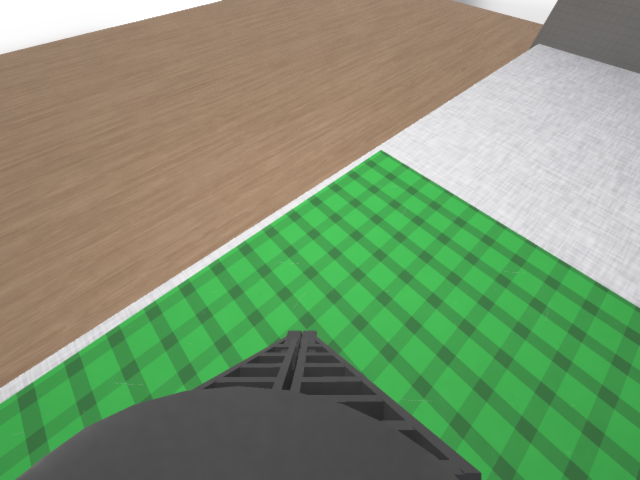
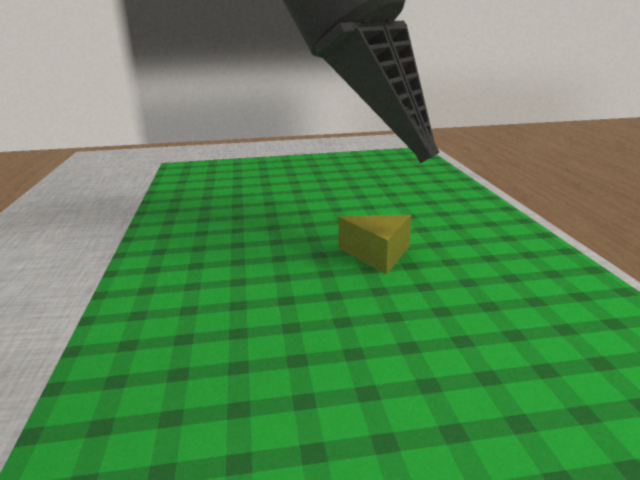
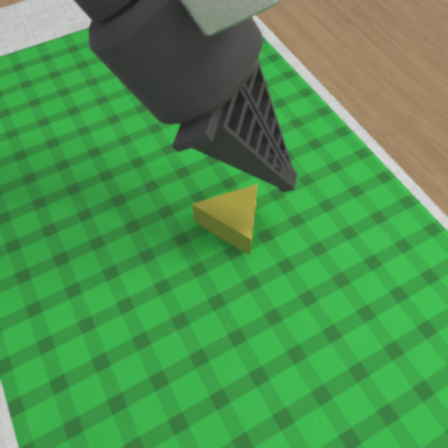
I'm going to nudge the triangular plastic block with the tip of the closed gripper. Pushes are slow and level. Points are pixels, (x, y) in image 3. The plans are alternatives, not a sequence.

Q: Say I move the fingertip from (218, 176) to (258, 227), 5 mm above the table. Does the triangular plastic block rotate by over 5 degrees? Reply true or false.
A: true

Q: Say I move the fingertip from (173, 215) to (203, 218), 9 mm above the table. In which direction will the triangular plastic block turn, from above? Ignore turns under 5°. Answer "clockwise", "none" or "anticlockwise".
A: none

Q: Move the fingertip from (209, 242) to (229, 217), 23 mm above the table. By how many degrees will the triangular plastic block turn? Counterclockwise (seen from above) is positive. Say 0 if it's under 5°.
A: 0
